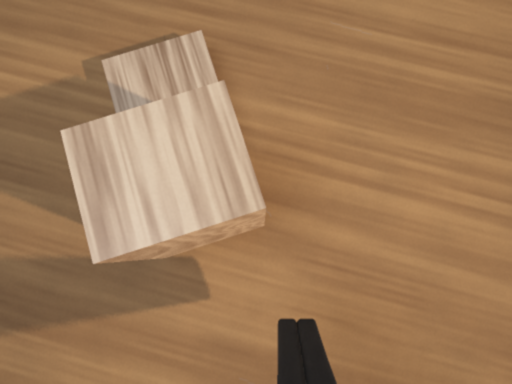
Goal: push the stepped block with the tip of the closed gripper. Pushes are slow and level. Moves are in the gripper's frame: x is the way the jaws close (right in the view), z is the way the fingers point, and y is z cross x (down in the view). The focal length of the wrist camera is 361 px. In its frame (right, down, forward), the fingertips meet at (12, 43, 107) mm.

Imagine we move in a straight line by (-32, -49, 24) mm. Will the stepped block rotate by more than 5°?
Yes.

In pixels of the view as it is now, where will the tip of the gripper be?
(191, 157)

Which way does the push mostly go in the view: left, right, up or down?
up

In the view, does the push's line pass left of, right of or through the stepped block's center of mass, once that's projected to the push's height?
Right of it
